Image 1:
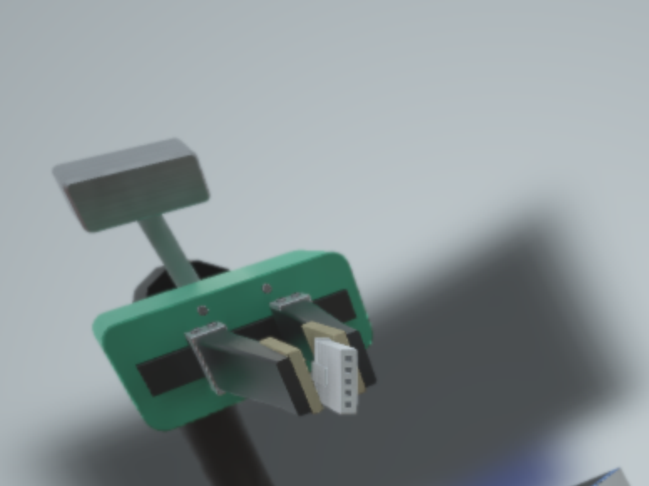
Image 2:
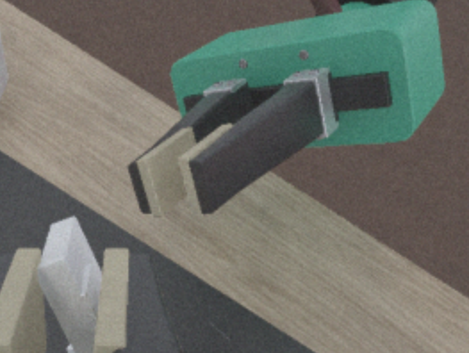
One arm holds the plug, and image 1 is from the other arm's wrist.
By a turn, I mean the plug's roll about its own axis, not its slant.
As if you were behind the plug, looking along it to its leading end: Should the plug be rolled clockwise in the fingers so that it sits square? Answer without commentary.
yes
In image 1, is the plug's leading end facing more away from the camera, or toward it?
toward
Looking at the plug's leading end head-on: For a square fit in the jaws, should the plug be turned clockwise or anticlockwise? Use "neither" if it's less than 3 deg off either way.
anticlockwise
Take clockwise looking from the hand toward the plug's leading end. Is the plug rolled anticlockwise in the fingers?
yes
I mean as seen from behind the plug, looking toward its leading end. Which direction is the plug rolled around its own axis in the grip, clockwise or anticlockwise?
anticlockwise
